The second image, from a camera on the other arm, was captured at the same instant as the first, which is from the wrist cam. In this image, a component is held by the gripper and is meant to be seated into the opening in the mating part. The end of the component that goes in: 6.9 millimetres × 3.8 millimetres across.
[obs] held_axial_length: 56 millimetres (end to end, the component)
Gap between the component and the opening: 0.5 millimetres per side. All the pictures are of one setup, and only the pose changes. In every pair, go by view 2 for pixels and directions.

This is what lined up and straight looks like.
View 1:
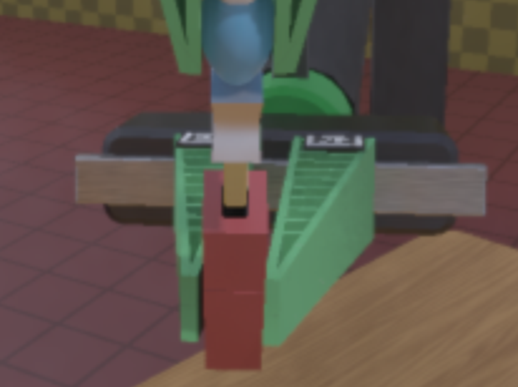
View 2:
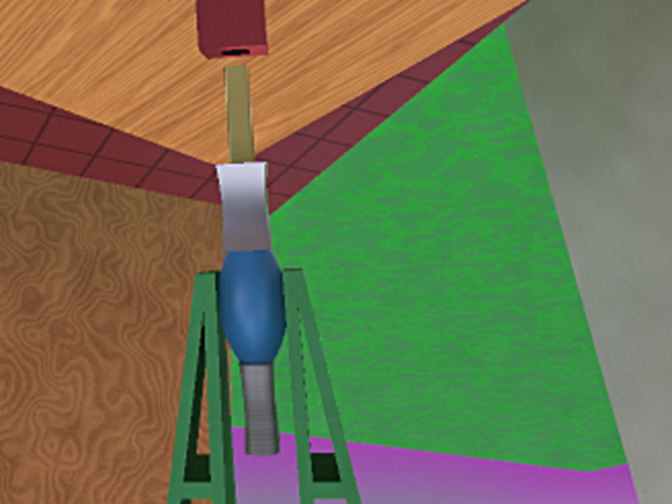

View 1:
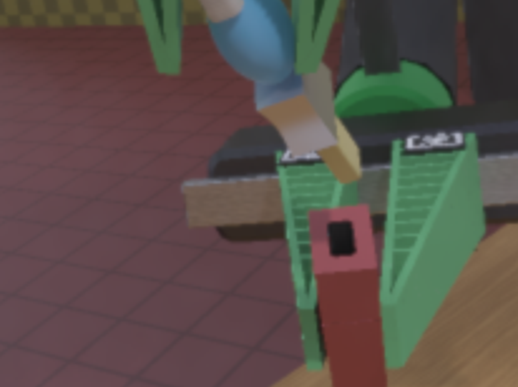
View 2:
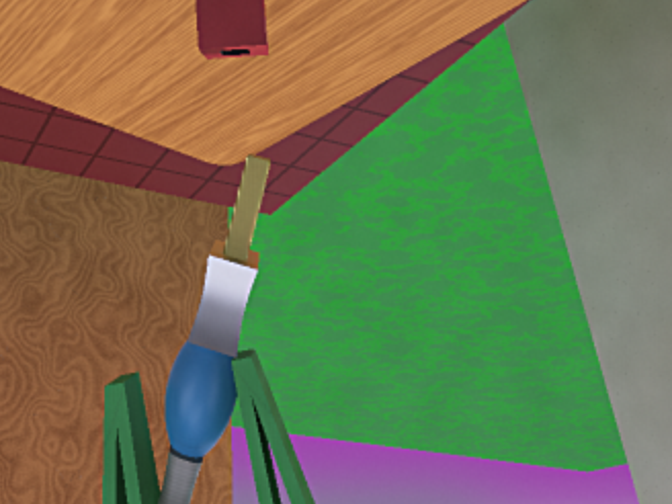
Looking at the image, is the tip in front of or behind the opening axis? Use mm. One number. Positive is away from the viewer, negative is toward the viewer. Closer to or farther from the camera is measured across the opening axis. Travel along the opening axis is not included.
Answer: -2.0

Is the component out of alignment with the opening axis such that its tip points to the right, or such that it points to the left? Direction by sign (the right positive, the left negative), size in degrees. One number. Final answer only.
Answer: 18.4

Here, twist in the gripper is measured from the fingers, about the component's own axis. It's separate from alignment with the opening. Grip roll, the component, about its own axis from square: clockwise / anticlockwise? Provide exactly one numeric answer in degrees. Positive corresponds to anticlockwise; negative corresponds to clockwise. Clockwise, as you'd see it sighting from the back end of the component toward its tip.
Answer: 1.2
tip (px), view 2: (259, 157)
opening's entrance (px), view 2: (235, 52)

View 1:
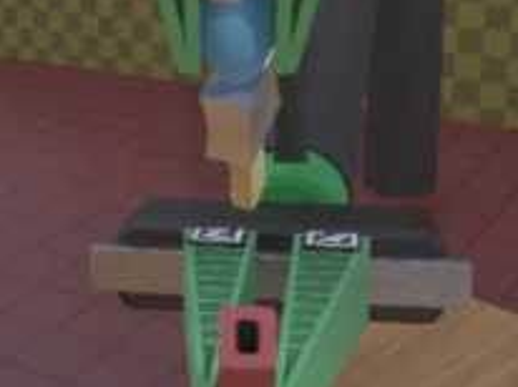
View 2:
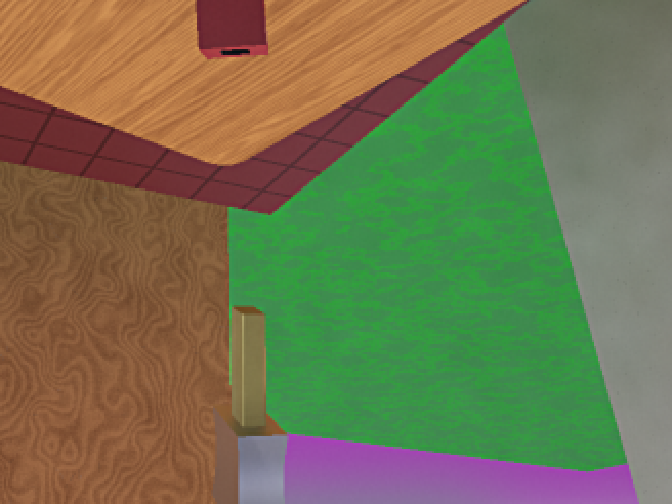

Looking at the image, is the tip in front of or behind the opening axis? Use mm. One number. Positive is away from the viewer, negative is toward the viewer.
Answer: -1.3

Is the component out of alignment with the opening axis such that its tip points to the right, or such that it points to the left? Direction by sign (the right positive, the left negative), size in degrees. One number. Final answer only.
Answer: 4.1

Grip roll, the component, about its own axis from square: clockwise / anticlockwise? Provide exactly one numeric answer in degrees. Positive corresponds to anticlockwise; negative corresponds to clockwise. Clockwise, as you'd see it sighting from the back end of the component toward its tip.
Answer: -18.7
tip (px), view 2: (248, 310)
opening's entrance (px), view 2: (235, 52)
